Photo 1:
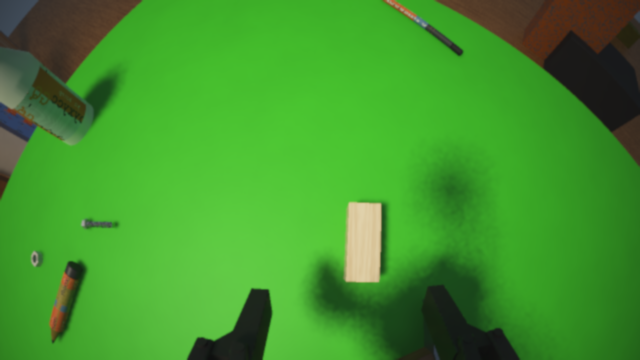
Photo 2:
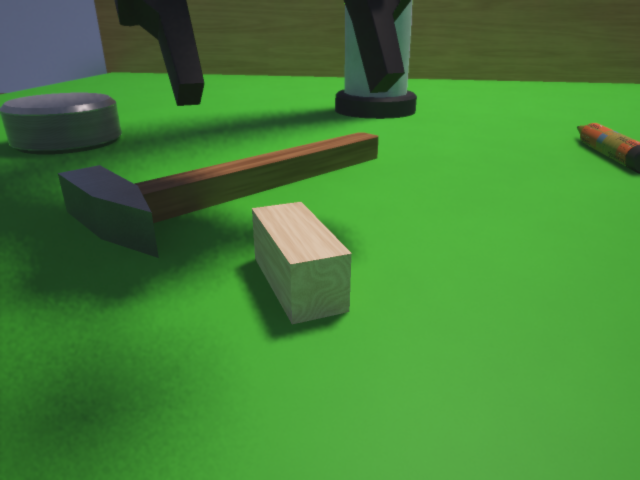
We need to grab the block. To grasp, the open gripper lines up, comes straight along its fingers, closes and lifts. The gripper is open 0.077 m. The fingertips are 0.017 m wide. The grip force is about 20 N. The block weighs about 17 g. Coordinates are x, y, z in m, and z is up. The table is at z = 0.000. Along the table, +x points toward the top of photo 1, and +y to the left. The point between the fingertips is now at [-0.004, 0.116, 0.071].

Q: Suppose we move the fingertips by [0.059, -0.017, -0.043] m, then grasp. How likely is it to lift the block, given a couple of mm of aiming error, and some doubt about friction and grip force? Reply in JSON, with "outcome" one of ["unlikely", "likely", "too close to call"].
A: {"outcome": "too close to call"}

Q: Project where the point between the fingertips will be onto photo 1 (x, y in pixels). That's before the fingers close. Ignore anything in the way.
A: [367, 203]
